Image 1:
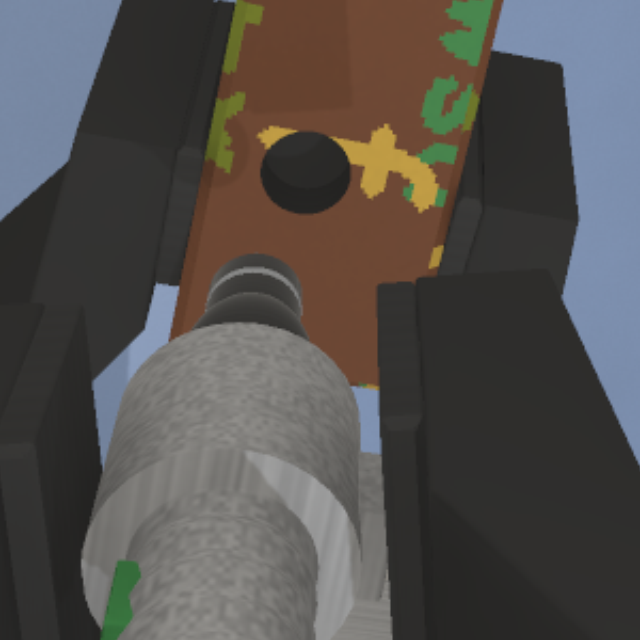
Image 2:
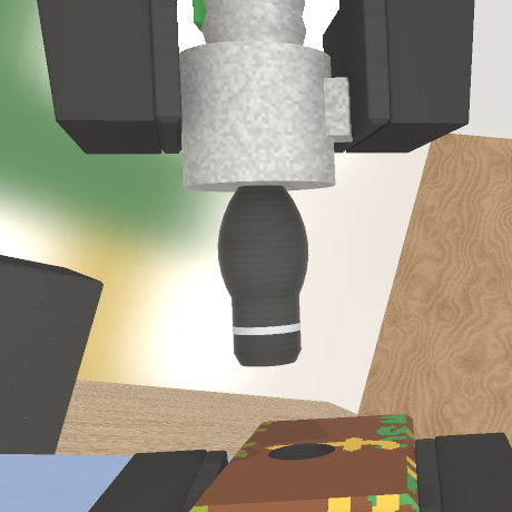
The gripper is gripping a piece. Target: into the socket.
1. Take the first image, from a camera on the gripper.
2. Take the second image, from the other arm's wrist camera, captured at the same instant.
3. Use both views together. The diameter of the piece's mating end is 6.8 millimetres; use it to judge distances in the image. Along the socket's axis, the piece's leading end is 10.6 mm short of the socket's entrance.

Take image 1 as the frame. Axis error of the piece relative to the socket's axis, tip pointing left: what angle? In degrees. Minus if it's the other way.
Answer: 0
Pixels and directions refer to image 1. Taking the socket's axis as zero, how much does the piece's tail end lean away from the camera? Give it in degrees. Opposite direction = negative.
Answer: 1
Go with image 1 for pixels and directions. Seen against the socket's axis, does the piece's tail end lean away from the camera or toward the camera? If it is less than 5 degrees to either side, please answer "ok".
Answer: ok
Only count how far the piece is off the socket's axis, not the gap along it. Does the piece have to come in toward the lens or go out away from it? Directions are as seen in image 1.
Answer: in
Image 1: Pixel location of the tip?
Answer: (256, 287)
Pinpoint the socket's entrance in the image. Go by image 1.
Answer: (305, 173)
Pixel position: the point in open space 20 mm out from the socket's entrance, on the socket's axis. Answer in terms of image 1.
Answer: (296, 294)
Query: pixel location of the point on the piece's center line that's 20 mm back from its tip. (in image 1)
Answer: (236, 448)
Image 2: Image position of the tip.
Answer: (268, 362)
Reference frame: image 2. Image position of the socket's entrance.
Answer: (301, 451)
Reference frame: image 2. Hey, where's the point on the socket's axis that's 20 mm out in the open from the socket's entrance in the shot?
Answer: (293, 269)
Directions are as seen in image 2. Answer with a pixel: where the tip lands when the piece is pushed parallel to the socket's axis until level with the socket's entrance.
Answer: (273, 464)
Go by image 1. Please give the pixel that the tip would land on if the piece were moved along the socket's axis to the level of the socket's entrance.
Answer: (265, 224)
